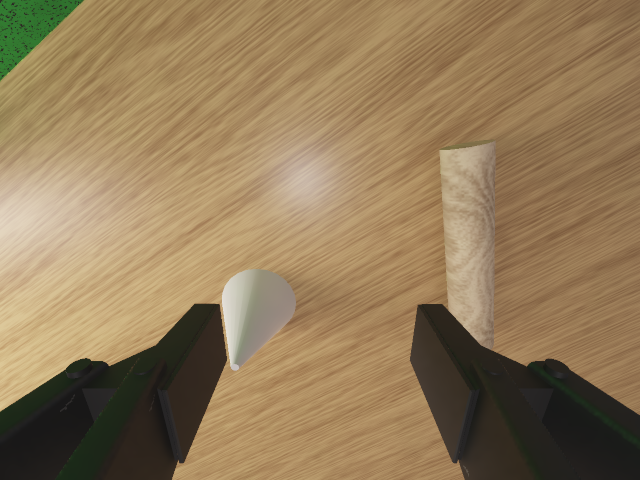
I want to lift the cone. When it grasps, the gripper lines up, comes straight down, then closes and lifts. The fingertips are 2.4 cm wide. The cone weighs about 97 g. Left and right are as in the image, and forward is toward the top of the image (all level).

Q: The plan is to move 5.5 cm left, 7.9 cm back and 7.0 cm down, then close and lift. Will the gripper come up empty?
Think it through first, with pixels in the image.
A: Open fingertips: (190, 361) and (288, 361)
Their height above the table: 7.4 cm
Way in: clear.
The fingers overlap it by 0.6 cm from their tips.
Width at the pads: 0.9 cm
Once gripped, the pads press on it about 20° from head-on.
Weight: about 97 g
Center of mass: (254, 315), 0.0 cm horizontally from the middle of where it's gripped
The pads can hold that.
Answer: No.
